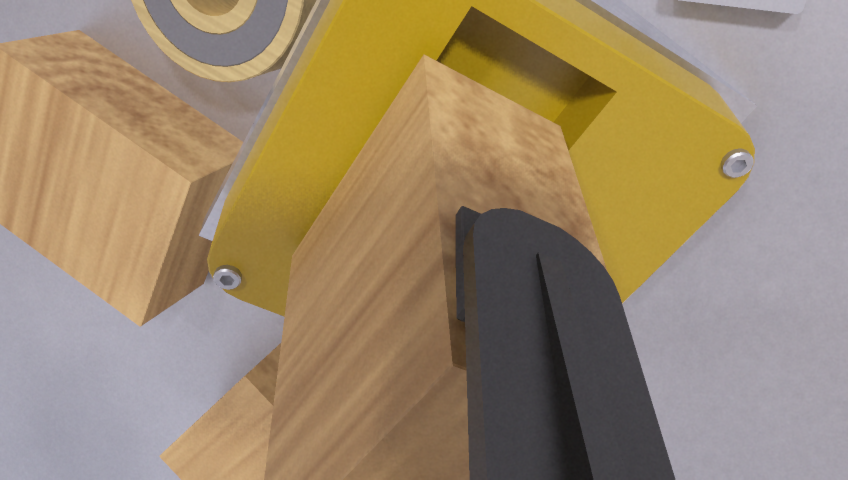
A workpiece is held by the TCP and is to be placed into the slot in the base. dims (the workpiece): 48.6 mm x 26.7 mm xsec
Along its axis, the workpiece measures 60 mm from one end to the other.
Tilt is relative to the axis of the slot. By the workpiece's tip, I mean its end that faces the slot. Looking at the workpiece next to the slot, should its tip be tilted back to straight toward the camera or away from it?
Its tip should be tilted back away from the camera.
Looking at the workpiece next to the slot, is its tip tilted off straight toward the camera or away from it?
Its tip is tilted off toward the camera.
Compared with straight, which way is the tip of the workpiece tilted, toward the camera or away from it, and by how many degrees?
Toward the camera, 4°
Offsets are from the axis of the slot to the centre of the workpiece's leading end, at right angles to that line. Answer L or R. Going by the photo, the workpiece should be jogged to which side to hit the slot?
R
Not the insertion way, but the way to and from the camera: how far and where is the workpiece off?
3.7 mm too far from the camera
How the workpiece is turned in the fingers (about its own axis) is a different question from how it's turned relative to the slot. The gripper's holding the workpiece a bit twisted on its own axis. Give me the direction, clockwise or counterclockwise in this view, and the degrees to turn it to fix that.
Counterclockwise, 5°
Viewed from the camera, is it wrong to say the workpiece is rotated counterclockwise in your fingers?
Yes
